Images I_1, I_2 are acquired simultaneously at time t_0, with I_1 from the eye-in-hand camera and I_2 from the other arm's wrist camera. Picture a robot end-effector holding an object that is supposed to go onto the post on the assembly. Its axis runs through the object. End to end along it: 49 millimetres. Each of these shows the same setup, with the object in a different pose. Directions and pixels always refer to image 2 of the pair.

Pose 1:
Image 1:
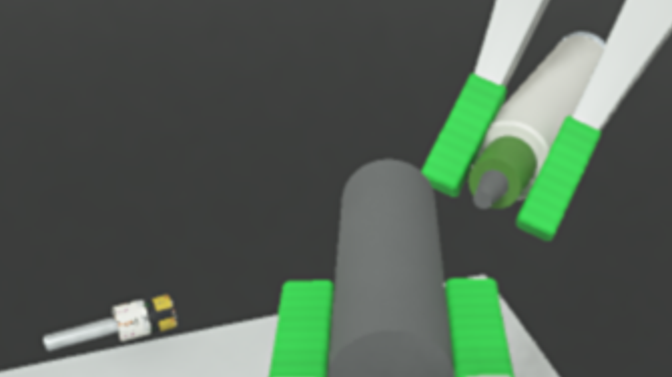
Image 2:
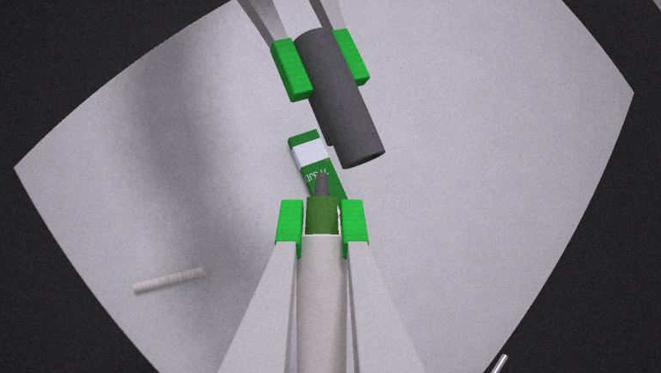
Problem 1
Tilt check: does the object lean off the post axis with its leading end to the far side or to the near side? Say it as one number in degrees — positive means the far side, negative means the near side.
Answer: 5
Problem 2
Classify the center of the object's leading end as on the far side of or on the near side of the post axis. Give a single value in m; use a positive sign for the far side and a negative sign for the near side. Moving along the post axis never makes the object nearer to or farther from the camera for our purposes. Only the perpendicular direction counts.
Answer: 0.006
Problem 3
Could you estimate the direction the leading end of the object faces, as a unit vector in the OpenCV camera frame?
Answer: [0.37, 0.93, -0.01]

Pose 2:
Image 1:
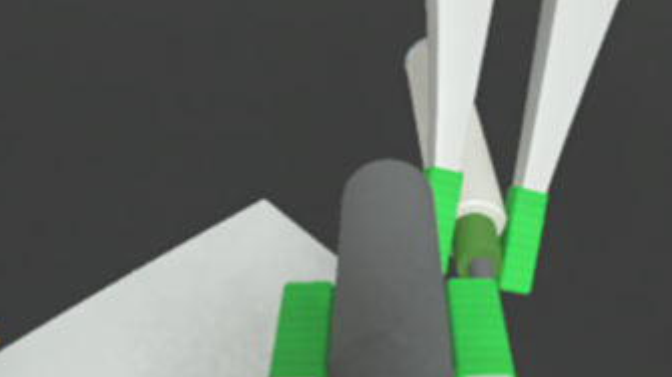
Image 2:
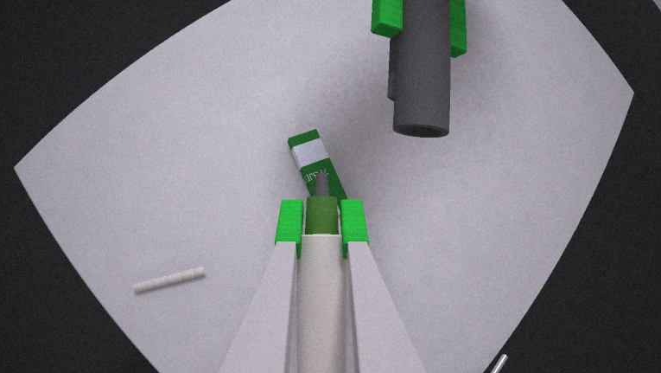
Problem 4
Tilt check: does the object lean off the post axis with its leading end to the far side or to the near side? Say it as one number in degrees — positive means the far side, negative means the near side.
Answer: 6
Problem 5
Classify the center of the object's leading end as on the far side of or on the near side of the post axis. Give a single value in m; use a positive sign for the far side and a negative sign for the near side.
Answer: -0.018
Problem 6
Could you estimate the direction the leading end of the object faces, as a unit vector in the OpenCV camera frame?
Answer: [-0.09, 1.00, 0.04]

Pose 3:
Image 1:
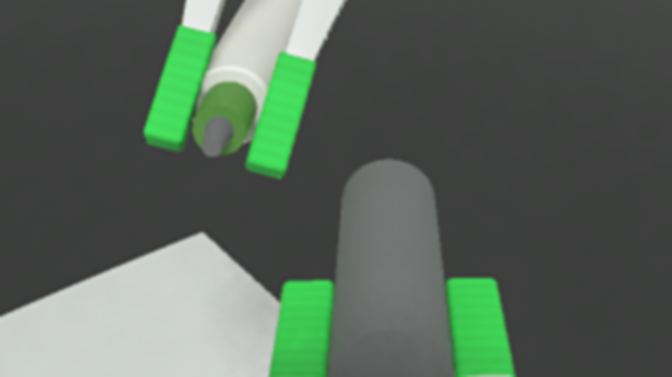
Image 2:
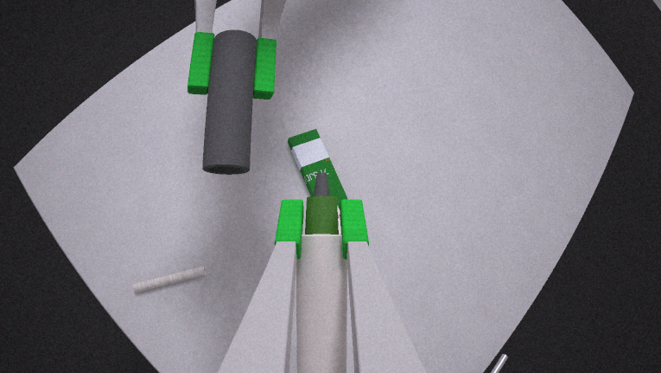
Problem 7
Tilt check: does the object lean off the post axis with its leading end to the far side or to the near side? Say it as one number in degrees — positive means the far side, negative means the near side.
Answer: 0
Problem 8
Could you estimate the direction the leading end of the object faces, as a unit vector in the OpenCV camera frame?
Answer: [0.00, 1.00, -0.07]
